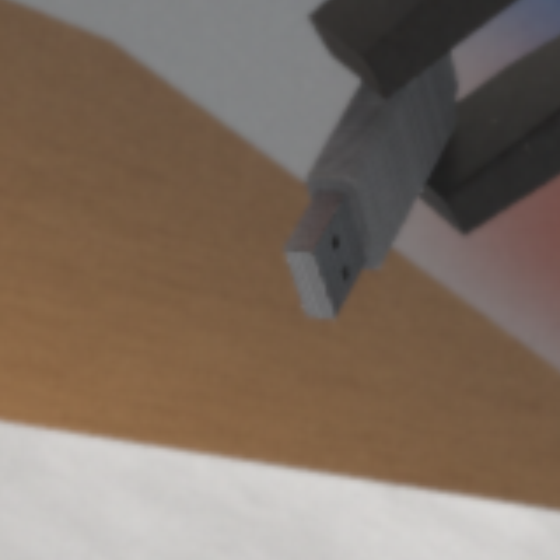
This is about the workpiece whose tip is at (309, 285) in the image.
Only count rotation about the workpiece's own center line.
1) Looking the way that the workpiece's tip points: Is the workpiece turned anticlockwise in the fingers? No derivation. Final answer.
yes
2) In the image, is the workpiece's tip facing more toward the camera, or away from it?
toward
